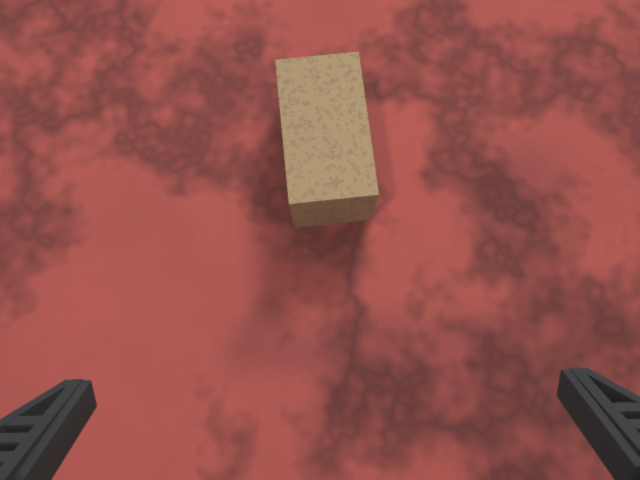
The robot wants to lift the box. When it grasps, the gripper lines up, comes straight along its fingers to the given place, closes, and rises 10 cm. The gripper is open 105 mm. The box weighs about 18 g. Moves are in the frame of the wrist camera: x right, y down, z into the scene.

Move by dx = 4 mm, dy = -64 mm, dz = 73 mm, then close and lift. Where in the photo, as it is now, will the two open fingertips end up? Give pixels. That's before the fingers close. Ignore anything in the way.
[196, 161] and [474, 154]

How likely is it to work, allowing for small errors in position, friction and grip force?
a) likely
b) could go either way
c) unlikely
b

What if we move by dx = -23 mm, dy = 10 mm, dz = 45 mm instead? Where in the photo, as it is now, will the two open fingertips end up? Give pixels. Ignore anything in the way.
[87, 378] and [415, 371]

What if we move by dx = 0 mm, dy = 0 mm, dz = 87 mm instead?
[194, 325] and [452, 319]

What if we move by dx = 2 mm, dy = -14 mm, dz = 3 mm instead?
[109, 328] and [560, 317]

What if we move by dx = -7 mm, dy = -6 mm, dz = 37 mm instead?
[130, 335] and [475, 327]
